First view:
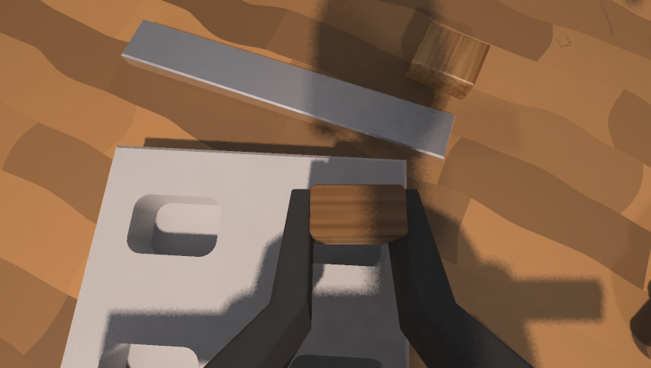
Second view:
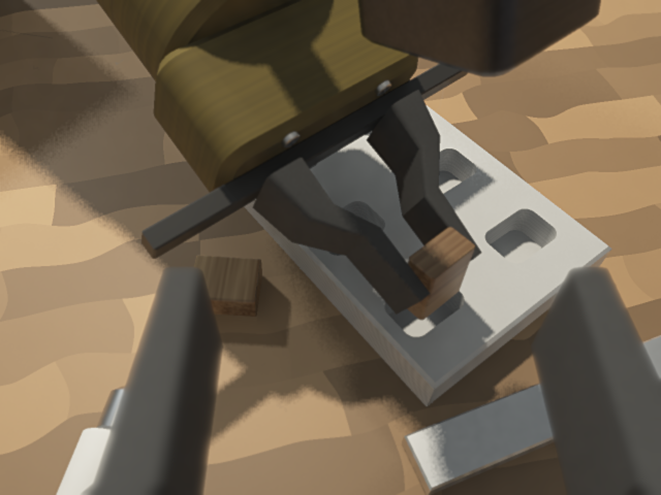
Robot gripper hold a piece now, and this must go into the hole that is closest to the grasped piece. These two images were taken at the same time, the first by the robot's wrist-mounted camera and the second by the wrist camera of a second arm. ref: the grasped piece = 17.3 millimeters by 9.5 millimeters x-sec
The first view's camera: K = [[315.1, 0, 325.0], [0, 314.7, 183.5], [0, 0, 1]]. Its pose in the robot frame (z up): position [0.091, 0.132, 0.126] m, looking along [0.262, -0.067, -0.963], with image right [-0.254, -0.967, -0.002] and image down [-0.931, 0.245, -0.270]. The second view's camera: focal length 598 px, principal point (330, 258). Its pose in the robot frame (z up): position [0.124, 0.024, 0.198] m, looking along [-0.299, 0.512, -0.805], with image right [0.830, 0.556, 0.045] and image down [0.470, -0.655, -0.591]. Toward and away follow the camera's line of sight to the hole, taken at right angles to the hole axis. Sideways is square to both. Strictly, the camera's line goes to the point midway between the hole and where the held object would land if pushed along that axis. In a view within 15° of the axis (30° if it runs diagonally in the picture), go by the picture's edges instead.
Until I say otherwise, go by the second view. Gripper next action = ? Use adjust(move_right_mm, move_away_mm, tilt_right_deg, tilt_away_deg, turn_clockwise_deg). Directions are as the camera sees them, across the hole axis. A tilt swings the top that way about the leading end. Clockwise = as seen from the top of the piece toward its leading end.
adjust(-0.7, 1.6, 1, 0, 3)
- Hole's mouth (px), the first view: (343, 233)
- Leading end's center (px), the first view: (349, 224)
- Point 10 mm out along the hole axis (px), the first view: (345, 228)
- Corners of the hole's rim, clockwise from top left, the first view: (300, 201), (388, 206), (388, 267), (296, 262)
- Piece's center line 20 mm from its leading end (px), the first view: (357, 211)
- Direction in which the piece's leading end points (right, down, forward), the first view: [0.00, 0.25, 0.97]
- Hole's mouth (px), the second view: (424, 302)
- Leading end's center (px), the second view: (429, 295)
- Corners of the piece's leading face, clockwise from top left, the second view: (397, 301), (437, 270), (460, 289), (421, 322)
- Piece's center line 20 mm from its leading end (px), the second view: (441, 254)
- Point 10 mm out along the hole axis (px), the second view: (430, 284)
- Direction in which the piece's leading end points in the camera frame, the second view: [-0.03, 0.60, 0.80]
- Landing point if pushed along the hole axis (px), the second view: (425, 307)
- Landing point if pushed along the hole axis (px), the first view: (347, 228)
